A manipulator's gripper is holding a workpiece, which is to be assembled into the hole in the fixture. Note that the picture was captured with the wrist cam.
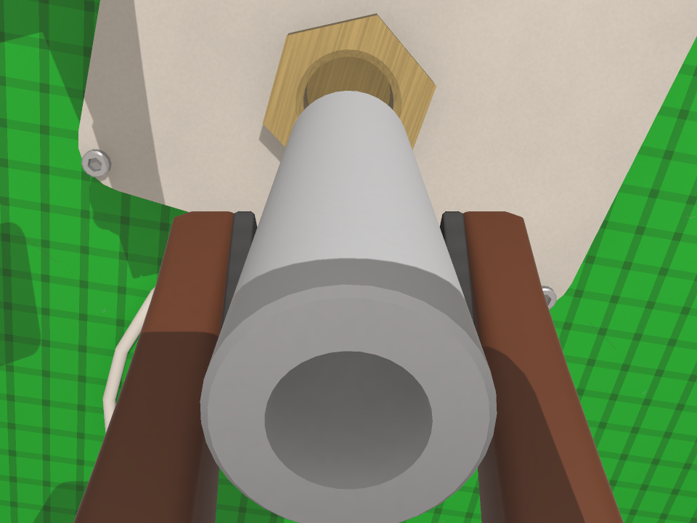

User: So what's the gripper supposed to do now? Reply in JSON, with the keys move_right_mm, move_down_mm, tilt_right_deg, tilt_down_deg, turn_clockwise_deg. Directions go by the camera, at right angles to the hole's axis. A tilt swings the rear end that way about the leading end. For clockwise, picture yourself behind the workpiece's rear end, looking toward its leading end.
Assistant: {"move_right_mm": 0.0, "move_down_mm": 0.0, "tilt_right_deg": 0, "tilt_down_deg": 0, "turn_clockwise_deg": 0}
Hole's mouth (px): (348, 104)
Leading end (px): (348, 152)
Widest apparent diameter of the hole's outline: 92 px
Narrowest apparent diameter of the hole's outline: 91 px
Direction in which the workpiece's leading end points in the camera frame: [0.00, -0.40, 0.92]
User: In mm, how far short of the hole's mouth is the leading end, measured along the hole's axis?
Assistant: Hard to tell when looking along the axis: probably 39 to 55 mm. A look from the side would settle it.
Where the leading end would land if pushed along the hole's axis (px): (348, 104)
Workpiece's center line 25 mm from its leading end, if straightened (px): (348, 199)
